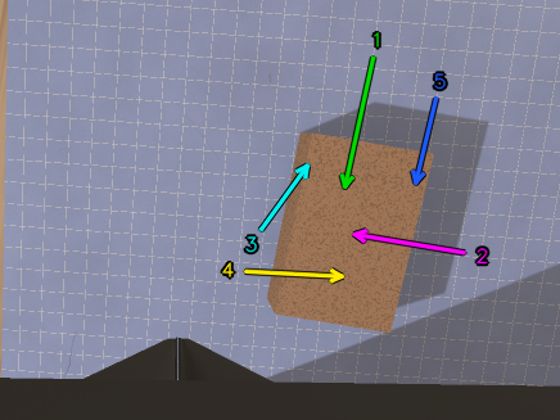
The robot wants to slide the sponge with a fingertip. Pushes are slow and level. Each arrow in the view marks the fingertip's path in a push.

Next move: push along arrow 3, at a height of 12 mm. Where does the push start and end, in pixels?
From [261, 229] to [307, 165]

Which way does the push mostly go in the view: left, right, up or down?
up

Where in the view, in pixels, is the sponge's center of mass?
[344, 230]

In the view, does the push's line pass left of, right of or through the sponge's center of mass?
Left of it

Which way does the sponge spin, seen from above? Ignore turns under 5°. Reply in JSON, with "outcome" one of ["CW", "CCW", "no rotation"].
{"outcome": "CW"}
